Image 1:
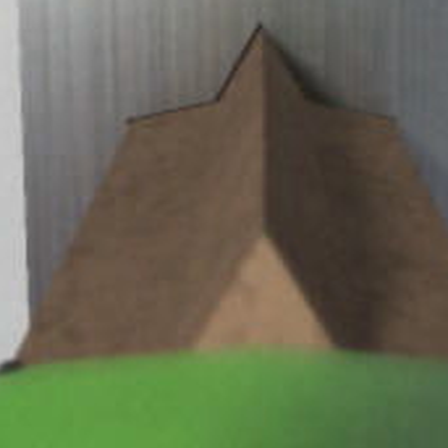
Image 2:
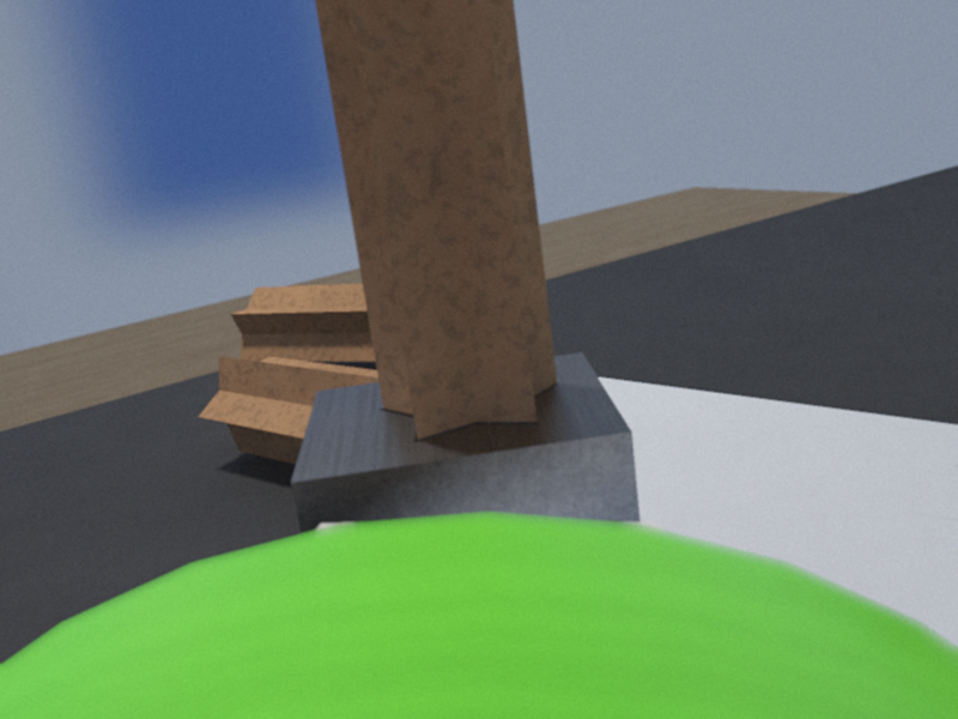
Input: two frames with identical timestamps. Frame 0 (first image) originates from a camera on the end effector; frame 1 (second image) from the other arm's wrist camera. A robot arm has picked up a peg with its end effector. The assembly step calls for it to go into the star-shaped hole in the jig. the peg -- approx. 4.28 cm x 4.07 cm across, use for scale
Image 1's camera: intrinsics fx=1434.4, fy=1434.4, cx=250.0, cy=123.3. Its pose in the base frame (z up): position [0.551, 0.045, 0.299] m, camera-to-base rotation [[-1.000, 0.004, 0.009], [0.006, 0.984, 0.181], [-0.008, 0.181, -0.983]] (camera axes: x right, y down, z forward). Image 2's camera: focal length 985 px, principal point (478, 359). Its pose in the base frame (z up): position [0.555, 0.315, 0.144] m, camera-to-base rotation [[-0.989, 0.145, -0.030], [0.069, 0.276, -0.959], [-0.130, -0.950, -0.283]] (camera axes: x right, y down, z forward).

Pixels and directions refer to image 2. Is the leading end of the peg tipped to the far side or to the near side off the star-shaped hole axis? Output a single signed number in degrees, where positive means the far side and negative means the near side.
0
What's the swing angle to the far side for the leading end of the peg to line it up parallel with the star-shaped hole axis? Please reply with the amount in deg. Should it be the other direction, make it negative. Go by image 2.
0
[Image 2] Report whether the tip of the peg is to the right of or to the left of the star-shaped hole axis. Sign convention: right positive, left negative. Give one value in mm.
0
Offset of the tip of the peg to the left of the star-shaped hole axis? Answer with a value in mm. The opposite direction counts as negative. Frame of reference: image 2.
0
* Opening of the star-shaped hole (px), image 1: (261, 162)
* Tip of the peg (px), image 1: (262, 161)
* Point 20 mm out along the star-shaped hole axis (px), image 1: (261, 190)
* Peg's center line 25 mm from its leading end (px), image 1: (263, 196)
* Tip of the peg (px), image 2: (472, 404)
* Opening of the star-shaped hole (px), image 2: (471, 405)
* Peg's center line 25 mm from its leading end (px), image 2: (457, 302)
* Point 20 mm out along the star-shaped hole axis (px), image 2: (459, 324)
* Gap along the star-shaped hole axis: 0 mm
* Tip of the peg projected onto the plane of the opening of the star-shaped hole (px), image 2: (472, 405)
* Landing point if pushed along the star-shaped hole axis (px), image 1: (262, 161)
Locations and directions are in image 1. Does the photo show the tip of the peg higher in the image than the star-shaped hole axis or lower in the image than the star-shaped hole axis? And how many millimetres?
0 mm
